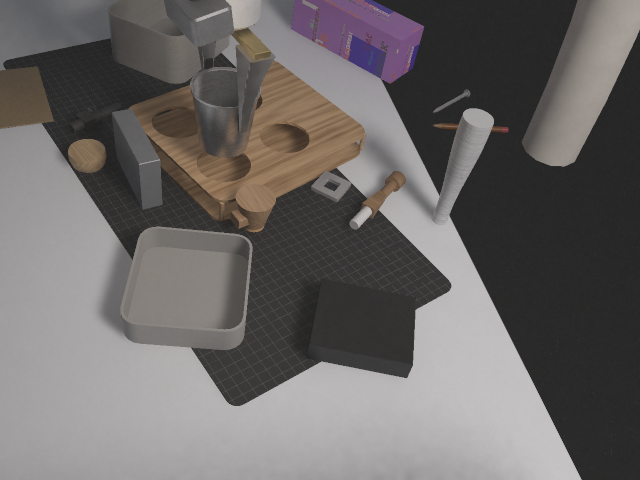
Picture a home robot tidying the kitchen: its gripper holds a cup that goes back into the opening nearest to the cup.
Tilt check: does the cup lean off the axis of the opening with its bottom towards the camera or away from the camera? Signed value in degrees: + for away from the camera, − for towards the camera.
0
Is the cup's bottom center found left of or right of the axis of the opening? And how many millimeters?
1 mm left
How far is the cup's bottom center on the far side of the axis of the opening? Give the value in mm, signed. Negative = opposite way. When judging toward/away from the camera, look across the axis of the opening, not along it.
2
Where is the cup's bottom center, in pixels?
(223, 142)
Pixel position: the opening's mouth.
(224, 163)
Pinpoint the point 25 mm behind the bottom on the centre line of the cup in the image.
(224, 122)
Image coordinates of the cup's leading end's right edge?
(247, 143)
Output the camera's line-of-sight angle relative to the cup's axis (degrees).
51
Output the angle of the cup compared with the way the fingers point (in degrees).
0
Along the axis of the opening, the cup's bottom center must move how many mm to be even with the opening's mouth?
27 mm
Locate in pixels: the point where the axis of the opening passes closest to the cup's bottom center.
(224, 143)
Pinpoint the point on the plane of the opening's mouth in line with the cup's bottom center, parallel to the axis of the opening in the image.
(222, 162)
